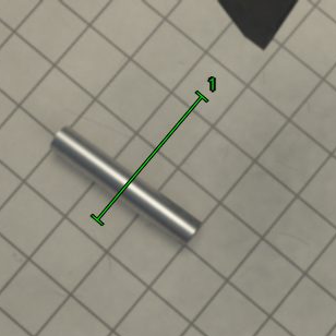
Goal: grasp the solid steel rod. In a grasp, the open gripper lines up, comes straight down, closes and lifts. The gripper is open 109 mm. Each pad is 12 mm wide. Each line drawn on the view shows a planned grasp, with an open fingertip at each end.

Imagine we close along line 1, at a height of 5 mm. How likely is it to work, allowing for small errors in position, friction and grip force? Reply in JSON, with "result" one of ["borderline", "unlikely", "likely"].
{"result": "likely"}
